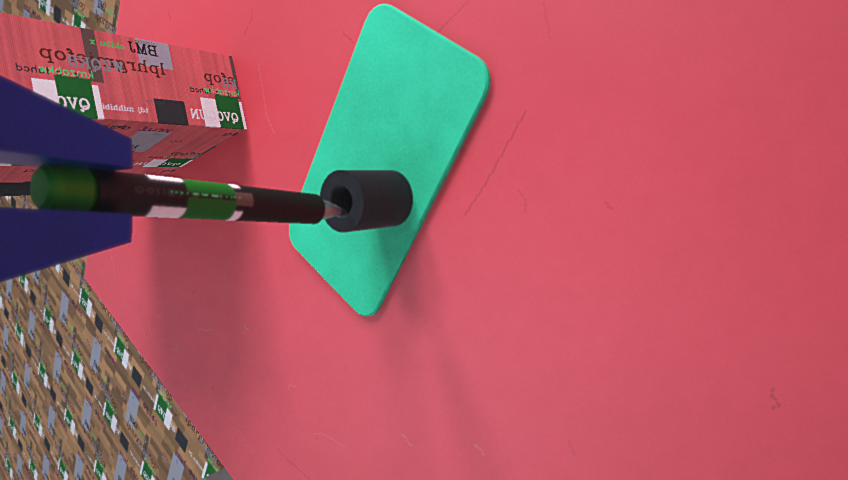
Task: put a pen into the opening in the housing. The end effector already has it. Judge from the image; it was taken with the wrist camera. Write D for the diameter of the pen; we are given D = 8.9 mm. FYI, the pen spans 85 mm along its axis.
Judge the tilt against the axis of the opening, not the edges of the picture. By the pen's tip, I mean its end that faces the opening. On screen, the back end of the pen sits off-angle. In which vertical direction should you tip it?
Down
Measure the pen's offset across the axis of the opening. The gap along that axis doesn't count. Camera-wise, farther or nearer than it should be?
Nearer
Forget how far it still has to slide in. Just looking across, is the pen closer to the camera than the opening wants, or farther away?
closer
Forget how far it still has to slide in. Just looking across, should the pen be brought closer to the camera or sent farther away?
farther away
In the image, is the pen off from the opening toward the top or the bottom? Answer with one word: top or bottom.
bottom
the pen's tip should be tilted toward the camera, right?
yes
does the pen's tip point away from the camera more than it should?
yes
